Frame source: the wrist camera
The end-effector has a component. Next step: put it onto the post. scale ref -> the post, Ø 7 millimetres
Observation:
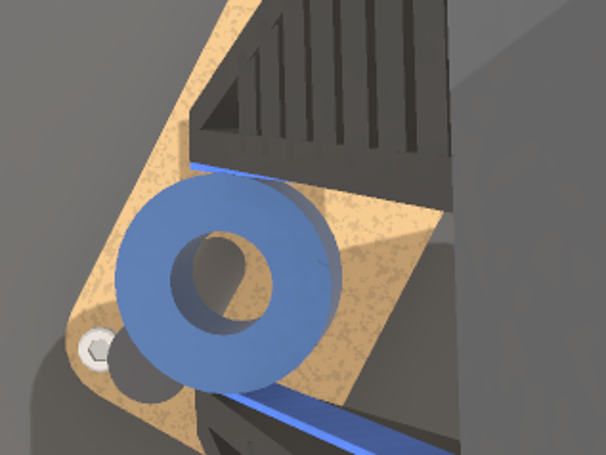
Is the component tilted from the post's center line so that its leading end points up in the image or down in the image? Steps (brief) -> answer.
Leading end at (239, 272)
10 mm back along its center line: (216, 285)
If it were straight, that would be at (228, 291)
The difference has a component of 5.2 px up in the image
At about 14.21 px/mm, that's 5.2 / 14.21 = 0.4 mm
Its back end leans asin(0.4 / 10) = 2° that way, so its leading end points down in the image
Final answer: down

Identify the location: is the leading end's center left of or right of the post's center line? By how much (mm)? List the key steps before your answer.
Leading end at (239, 272), post at (148, 361)
Gap along the axis ≈ 6.9 mm
Pushed straight on, it lands at (246, 261)
Its miss has a component of 97.9 px right
Scale that way ≈ 12.14 px/mm
Offset = 97.9 / 12.14 = 8.1 mm
Final answer: right, 8.1 mm

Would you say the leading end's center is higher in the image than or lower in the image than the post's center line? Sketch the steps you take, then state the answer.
Leading end at (239, 272), post at (148, 361)
Gap along the axis ≈ 6.9 mm
Pushed straight on, it lands at (246, 261)
Its miss has a component of 104.2 px up in the image
Scale that way ≈ 12.19 px/mm
Offset = 104.2 / 12.19 = 8.5 mm
Final answer: higher

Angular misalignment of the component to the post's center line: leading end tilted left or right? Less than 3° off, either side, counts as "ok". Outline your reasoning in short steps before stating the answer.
Leading end at (239, 272)
10 mm back along its center line: (216, 285)
If it were straight, that would be at (228, 291)
The difference has a component of 12.0 px left
At about 14.21 px/mm, that's 12.0 / 14.21 = 0.8 mm
Its back end leans asin(0.8 / 10) = 5° that way, so its leading end points right
Final answer: right

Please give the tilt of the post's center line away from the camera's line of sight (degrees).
14°
